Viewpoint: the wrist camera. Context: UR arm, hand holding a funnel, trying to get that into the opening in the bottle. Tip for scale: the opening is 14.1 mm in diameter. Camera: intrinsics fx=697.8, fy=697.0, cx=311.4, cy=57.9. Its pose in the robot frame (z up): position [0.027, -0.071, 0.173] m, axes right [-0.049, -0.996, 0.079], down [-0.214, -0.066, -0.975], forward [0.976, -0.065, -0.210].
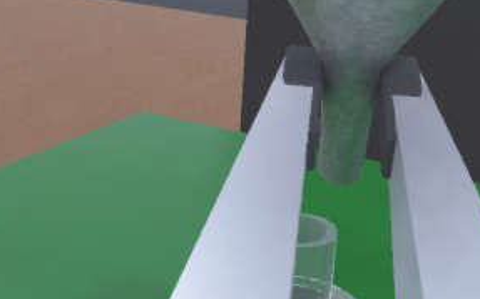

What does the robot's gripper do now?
Tilt the funnel's back end 13.5° farther from the camera, pivoting on its lower end. Move the funnel 8.3 mm left and 5.9 mm farther from the camera. Then guide it straight in.
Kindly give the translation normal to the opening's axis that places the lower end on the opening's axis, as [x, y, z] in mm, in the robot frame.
[6.7, 7.7, 0.0]
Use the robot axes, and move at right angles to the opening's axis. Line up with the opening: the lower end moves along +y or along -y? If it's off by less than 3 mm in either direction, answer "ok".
+y
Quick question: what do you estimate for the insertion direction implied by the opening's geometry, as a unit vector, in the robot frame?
[0.00, 0.00, -1.00]
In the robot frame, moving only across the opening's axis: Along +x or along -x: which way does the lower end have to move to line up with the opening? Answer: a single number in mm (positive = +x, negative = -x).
+6.7
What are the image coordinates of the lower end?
[339, 171]
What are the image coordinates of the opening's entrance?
[299, 228]
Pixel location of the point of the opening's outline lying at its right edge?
[328, 231]
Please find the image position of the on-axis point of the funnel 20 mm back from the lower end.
[348, 94]
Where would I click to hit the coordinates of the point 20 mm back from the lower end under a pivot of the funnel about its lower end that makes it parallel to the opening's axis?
[347, 86]
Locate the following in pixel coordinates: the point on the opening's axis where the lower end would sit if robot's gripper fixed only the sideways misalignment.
[304, 159]
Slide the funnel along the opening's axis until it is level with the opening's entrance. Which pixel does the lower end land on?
[333, 243]
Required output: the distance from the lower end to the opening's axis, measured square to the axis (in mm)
10.2
